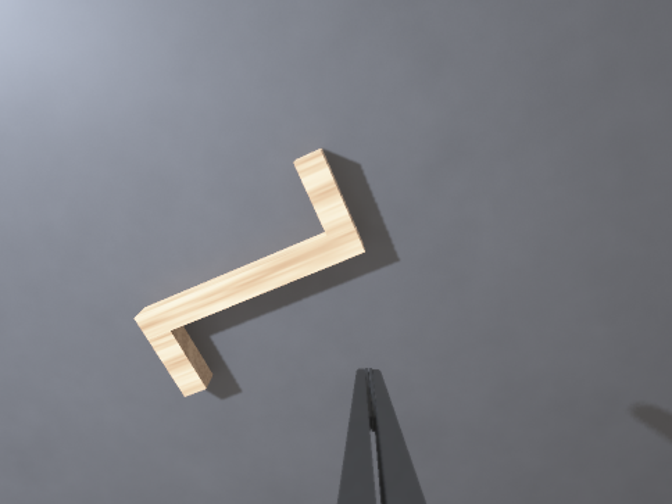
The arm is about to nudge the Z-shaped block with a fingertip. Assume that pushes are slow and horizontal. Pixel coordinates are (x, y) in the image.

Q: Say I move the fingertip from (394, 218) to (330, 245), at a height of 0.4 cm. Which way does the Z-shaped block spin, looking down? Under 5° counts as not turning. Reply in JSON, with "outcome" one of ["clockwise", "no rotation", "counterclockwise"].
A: {"outcome": "no rotation"}
